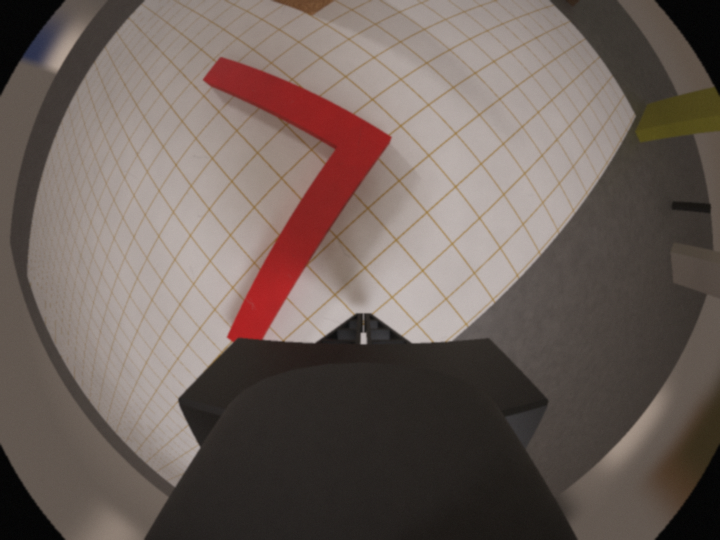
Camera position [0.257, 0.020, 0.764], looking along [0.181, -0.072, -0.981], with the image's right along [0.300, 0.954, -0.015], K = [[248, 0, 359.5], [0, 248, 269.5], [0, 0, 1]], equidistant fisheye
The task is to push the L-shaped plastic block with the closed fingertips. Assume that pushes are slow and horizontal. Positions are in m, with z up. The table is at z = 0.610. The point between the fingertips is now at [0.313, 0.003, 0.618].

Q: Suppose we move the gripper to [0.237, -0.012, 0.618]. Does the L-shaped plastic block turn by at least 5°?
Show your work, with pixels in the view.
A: The push goes from [363, 316] to [301, 208].
In the view, it goes mostly up.
The center of mass is at [283, 175].
The push's line passes through the center of mass.
Pushing up, through the center of mass, slides it with almost no turn.
Answer: No.

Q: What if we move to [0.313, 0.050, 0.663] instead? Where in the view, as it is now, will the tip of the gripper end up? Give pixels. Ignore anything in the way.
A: [461, 322]
